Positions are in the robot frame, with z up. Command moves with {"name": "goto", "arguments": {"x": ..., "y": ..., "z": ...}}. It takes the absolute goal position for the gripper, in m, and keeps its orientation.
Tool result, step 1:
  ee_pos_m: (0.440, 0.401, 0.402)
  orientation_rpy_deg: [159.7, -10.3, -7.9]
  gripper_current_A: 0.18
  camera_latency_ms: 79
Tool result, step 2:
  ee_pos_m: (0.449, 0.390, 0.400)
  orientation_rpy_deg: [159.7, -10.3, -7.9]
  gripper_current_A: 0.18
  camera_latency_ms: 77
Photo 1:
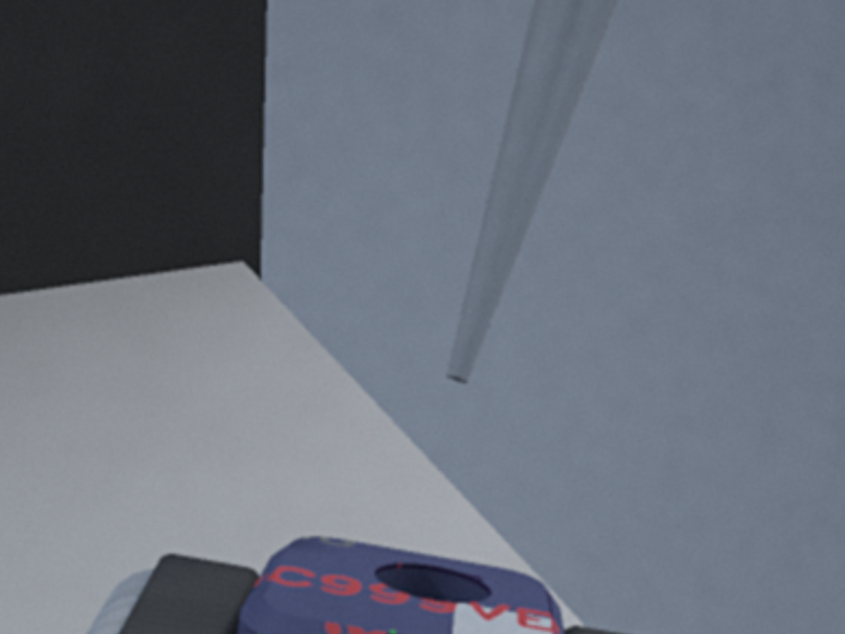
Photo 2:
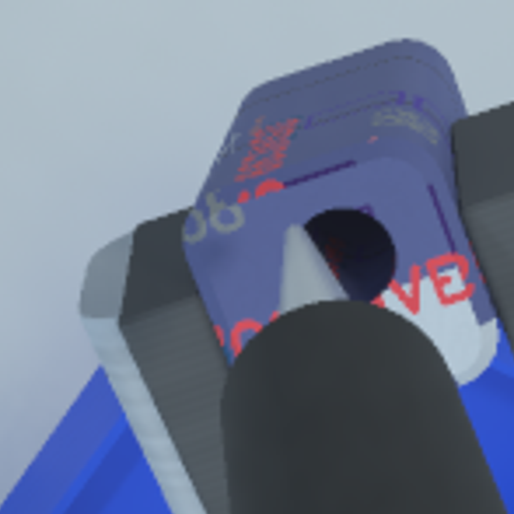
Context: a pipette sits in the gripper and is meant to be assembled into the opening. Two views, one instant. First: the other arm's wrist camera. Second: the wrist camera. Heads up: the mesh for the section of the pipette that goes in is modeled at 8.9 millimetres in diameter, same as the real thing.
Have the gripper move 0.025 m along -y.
{"name": "goto", "arguments": {"x": 0.449, "y": 0.365, "z": 0.400}}
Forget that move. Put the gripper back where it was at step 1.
{"name": "goto", "arguments": {"x": 0.440, "y": 0.401, "z": 0.402}}
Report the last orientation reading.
[159.7, -10.3, -7.9]
